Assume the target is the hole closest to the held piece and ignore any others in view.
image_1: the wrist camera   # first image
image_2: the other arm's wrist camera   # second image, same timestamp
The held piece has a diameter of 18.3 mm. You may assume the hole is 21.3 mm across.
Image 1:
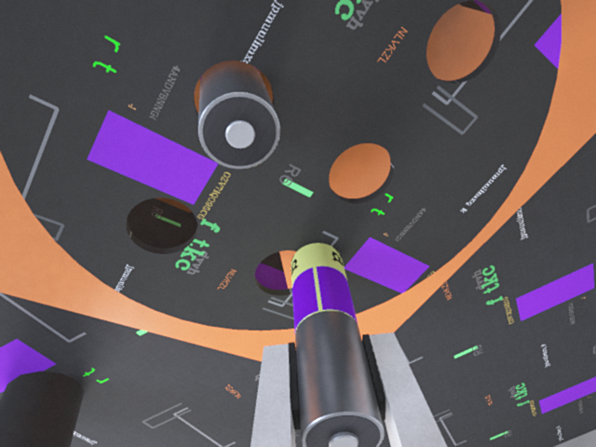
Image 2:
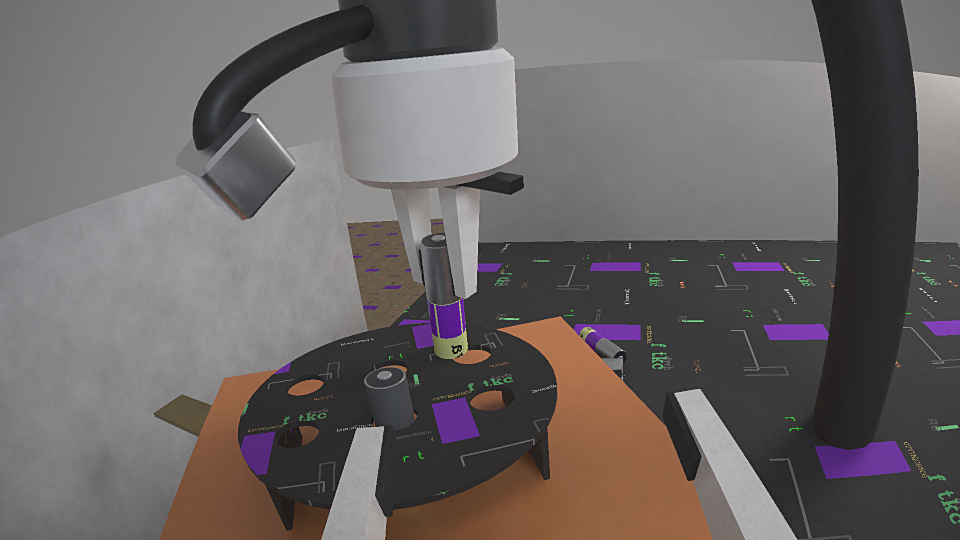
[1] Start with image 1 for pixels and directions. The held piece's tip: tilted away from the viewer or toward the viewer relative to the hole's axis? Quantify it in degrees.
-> away, 6°

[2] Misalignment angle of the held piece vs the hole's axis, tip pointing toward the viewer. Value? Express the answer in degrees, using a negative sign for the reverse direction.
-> -6

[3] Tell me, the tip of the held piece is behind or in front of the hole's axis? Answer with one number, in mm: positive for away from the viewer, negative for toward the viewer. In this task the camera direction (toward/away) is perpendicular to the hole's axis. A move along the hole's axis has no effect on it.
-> -1.6

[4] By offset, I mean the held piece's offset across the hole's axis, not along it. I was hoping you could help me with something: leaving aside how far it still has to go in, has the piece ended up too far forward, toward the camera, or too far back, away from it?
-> forward

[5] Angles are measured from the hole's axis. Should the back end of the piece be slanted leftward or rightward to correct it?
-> It should be slanted rightward.

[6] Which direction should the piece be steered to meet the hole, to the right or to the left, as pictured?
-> It should be steered to the left.

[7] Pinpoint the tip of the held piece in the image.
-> (316, 264)

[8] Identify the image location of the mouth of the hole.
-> (284, 274)

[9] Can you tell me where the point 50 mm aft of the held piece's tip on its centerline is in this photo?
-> (334, 382)

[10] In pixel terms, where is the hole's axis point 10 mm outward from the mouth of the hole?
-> (288, 293)

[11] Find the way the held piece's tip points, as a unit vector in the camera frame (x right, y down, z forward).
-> [-0.05, -0.51, 0.86]

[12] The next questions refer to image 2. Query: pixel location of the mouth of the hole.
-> (471, 354)

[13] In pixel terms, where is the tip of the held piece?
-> (451, 349)

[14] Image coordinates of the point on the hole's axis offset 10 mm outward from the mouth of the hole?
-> (469, 337)

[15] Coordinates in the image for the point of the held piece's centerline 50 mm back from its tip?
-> (441, 267)

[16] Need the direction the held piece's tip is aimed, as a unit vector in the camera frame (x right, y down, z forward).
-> [0.05, 0.88, 0.46]

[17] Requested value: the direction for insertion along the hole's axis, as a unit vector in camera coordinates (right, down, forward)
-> [0.10, 0.94, 0.33]

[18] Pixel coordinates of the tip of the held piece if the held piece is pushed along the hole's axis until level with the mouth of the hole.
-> (451, 351)

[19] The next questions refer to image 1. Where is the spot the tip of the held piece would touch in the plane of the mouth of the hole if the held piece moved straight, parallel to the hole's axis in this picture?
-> (315, 261)

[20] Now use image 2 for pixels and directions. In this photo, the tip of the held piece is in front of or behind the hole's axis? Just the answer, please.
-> behind
